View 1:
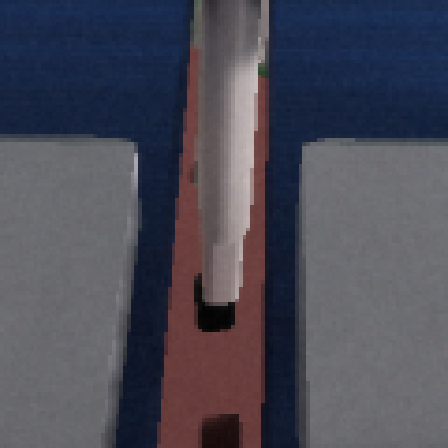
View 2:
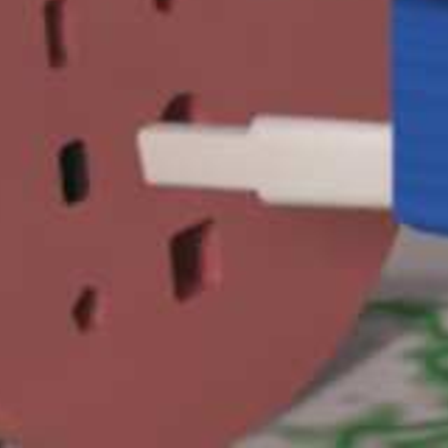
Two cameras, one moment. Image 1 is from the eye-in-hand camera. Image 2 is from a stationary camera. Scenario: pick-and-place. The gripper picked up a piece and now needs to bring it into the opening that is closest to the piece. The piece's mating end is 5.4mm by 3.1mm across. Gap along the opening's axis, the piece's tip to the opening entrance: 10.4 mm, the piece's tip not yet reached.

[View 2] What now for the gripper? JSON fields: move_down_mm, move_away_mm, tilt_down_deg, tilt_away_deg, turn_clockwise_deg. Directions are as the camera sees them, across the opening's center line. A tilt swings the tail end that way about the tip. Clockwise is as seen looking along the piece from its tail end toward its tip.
{"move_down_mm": 2.8, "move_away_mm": 1.3, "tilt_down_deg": 4, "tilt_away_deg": 1, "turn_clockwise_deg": 2}
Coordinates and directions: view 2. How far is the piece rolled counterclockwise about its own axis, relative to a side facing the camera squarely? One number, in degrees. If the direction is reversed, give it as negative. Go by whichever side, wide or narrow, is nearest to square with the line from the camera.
20.9
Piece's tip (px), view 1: (219, 274)
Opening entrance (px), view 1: (215, 299)
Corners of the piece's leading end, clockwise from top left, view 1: (199, 246), (234, 242), (240, 302), (203, 307)
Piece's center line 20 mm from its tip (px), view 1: (224, 155)
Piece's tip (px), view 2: (152, 153)
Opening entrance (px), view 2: (74, 172)
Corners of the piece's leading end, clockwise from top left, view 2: (135, 131), (157, 120), (168, 175), (146, 186)
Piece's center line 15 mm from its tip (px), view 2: (275, 159)
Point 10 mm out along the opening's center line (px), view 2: (153, 184)
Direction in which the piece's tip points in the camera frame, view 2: [-0.81, 0.03, 0.59]
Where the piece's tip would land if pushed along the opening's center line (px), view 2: (69, 141)
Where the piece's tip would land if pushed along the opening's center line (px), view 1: (217, 332)
